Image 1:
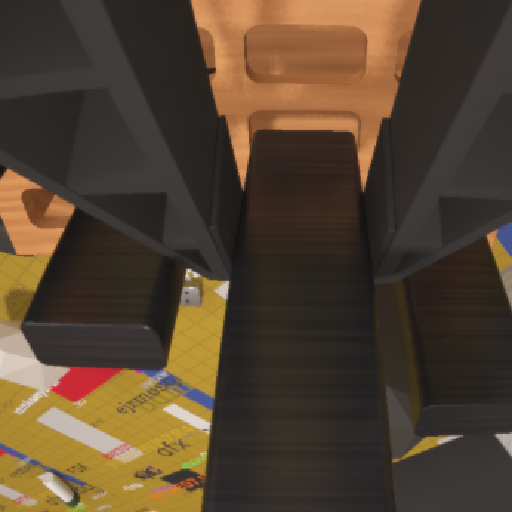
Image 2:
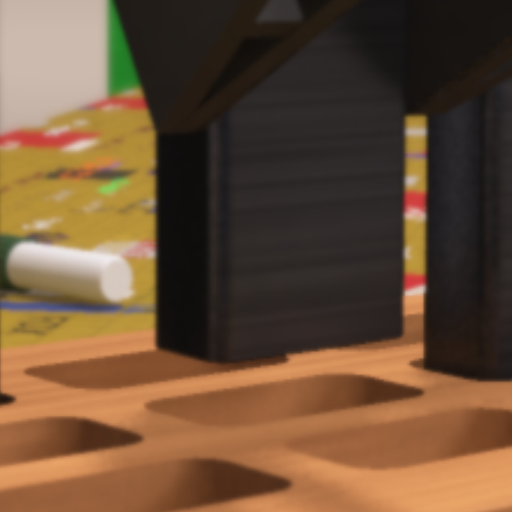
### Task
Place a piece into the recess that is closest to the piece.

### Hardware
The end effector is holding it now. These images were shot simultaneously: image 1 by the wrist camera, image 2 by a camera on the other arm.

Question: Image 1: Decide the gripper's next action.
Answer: It's lined up and straight, so push it straight in.
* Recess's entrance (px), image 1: (304,135)
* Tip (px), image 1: (303,150)
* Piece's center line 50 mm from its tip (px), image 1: (301,325)
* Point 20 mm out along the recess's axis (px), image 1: (303,186)
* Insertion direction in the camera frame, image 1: [0.01, -0.73, 0.68]
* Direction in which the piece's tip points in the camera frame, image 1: [0.01, -0.73, 0.68]
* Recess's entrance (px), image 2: (286,398)
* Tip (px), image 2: (281,342)
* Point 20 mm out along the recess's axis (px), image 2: (287,178)
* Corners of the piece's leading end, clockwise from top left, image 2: (145,347), (338,321), (413,337), (218,366)
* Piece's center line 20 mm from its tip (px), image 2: (282,122)
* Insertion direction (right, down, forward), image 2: [-0.01, 0.99, 0.12]
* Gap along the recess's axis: 5 mm
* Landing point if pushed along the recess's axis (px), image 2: (281,396)
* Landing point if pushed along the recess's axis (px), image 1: (303,139)
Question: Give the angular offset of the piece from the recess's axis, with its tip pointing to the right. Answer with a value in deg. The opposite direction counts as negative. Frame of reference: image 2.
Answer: 0
